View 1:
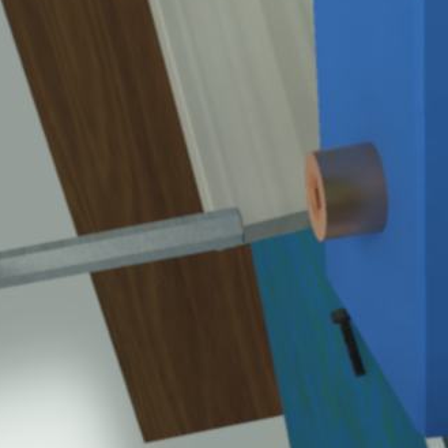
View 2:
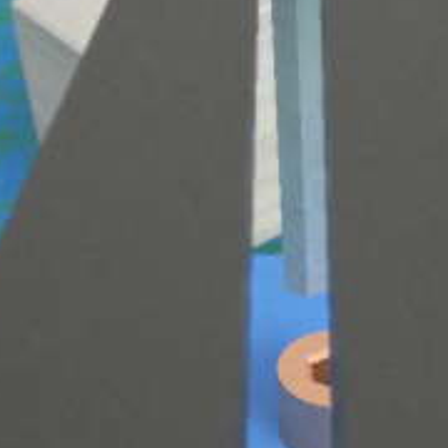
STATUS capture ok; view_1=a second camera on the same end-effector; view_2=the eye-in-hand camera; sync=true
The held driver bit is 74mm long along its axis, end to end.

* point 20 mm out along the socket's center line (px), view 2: [337, 190]
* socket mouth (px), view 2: [337, 367]
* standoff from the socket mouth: 9 mm
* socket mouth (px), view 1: [314, 196]
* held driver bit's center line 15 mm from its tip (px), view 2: [302, 150]
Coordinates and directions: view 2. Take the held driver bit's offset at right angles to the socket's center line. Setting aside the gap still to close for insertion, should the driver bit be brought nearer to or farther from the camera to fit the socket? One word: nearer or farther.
nearer
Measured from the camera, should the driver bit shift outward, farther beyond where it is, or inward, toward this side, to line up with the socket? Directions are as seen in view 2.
Inward
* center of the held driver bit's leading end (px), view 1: [241, 225]
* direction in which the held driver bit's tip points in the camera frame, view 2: [0.04, 0.93, 0.37]
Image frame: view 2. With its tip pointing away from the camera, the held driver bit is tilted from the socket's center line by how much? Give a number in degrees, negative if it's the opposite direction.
+2
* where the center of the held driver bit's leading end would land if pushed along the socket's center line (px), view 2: [308, 363]
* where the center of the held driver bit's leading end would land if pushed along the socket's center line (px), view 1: [314, 214]
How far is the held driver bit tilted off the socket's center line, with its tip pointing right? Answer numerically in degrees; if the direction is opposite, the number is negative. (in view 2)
+2
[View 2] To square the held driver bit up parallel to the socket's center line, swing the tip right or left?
left
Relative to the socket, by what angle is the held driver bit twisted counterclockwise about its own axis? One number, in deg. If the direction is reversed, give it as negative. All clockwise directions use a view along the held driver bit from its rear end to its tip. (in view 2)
-4
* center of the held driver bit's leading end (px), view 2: [307, 283]
